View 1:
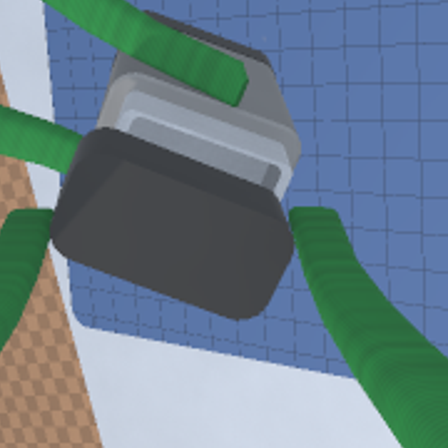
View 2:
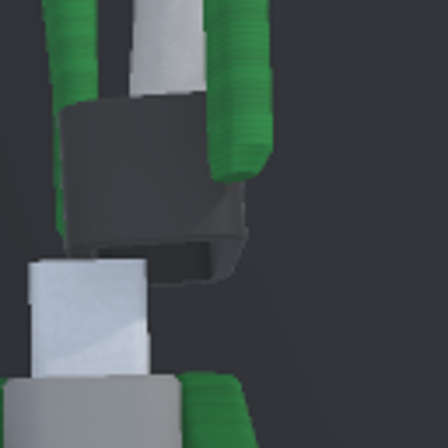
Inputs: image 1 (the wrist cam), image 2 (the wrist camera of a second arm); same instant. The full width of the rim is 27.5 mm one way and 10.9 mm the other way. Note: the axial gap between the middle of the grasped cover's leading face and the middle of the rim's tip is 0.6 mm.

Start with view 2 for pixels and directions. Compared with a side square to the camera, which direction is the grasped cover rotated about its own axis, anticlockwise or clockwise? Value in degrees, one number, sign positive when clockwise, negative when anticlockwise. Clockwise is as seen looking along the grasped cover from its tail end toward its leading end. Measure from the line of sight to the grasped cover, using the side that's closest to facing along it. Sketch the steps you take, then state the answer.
Across its leading end, its midline runs from [74, 271] to [238, 261]
Square to the camera, that would run from [74, 271] to [238, 261]
So it's rolled about 0°
So: 0
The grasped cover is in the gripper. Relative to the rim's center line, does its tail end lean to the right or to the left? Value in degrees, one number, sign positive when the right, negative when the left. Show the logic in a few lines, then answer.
Leading end at [156, 266]
10 mm back along its center line: [149, 170]
If it were straight, that would be at [153, 169]
The difference has a component of 3.1 px to the left
At about 9.77 px/mm, that's 3.1 / 9.77 = 0.3 mm
Its tail end leans asin(0.3 / 10) = 2° that way, so its leading end points to the right
So: -2
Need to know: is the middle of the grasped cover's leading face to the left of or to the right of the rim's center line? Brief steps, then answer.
Leading end at [156, 266], rim at [89, 276]
Gap along the axis ≈ 0.6 mm
Pushed straight on, it lands at [156, 272]
Its miss has a component of 67.0 px to the right
Scale that way ≈ 9.75 px/mm
Offset = 67.0 / 9.75 = 6.9 mm
So: Right
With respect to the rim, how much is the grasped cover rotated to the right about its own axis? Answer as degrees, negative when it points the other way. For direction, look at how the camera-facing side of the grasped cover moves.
-2
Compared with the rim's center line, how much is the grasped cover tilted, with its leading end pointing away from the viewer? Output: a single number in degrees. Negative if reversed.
-1
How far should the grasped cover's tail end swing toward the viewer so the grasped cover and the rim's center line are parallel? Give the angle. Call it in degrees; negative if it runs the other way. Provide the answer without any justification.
+1
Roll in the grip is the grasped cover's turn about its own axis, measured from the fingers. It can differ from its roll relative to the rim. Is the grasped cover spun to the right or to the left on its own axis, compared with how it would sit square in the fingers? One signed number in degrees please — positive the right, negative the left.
-23
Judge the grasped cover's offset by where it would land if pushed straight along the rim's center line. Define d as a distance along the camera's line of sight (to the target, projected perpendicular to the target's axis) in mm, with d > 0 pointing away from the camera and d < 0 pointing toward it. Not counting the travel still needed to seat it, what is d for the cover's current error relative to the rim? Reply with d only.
-1.9
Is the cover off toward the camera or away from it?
toward
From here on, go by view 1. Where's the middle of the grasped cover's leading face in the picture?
[170, 205]
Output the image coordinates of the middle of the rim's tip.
[198, 169]
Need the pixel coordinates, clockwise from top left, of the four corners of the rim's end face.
[125, 106], [295, 168], [267, 229], [101, 170]
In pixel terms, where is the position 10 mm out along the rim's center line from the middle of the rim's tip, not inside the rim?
[199, 193]
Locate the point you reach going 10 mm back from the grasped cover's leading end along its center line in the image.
[171, 230]
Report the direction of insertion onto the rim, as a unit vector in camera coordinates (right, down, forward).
[0.03, -0.35, 0.94]
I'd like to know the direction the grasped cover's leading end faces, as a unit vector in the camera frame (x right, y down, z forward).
[0.00, -0.33, 0.94]
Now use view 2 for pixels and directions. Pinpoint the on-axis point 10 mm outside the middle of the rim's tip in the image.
[86, 181]
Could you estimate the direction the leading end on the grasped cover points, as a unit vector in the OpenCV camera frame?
[0.06, 0.99, -0.10]
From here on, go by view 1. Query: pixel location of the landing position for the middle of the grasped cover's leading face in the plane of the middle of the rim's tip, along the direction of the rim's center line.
[170, 204]
